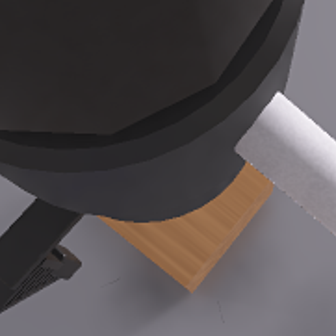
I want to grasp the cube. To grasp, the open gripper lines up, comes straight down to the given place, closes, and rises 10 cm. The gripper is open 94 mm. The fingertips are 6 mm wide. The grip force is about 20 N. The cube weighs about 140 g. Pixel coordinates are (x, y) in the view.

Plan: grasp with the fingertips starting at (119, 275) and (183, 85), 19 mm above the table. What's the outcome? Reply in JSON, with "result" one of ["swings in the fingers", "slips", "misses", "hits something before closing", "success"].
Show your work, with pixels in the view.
Way in: clear.
The fingers overlap it by 43 mm from their tips.
Width at the pads: 67 mm
Once gripped, the pads press on it about 10° from head-on.
Weight: about 140 g
Center of mass: (178, 193), 16 mm horizontally from the middle of where it's gripped
The pads can hold that.
Answer: {"result": "success"}
